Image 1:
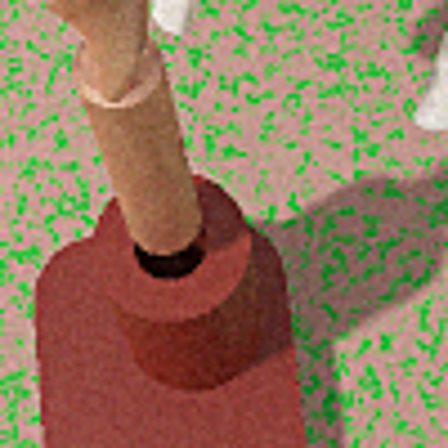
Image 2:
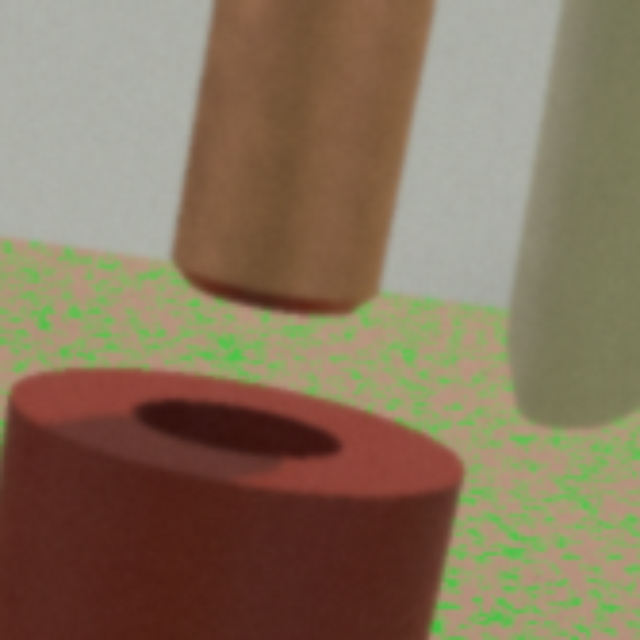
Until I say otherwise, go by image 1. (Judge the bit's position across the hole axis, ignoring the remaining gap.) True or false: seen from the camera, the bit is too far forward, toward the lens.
False
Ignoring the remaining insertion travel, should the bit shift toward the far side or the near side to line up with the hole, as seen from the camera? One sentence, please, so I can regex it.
It should shift toward the near side.
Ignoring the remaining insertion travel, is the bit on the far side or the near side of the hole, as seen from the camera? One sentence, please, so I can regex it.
It is on the far side.
